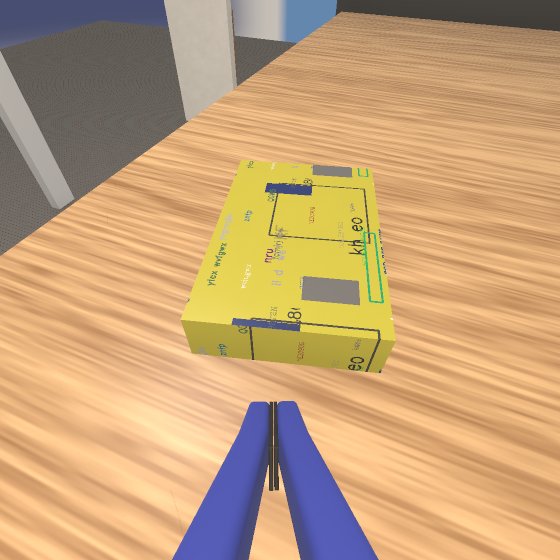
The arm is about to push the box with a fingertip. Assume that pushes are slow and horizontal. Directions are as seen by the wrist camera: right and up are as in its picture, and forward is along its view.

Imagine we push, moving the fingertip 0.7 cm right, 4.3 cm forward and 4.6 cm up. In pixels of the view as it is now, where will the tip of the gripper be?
(288, 286)

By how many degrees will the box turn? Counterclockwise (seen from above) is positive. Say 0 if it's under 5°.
0
